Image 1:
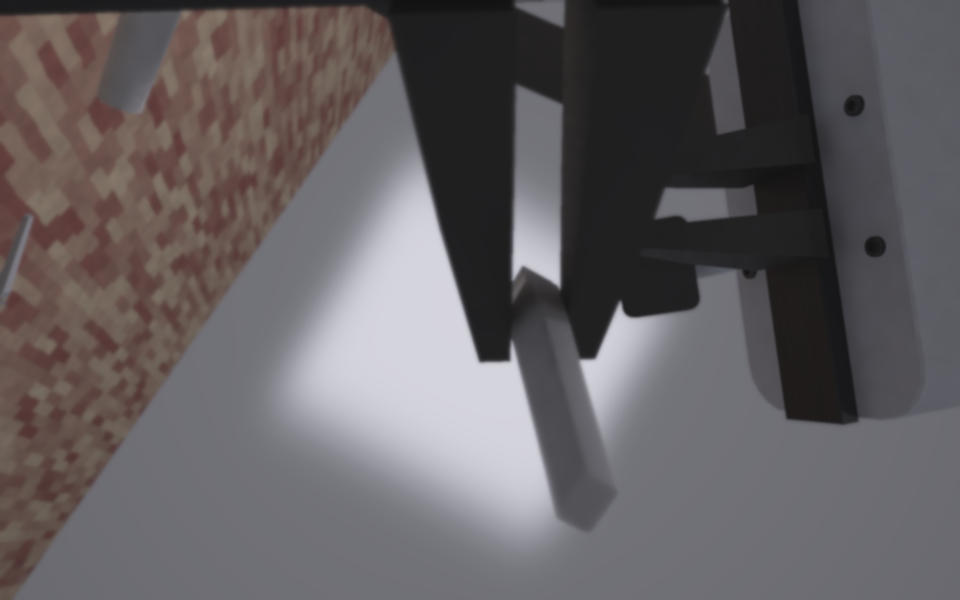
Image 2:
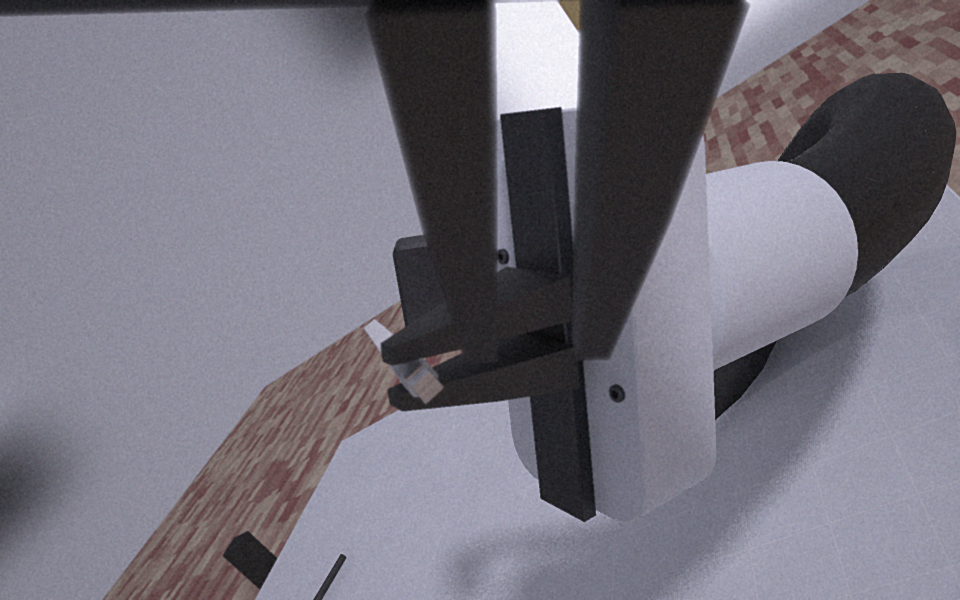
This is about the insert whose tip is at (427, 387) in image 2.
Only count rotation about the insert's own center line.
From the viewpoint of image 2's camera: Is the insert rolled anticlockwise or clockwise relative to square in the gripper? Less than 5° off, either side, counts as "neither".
anticlockwise
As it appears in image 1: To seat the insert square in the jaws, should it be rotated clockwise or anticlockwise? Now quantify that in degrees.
31.0° anticlockwise
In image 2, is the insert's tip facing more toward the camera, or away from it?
toward
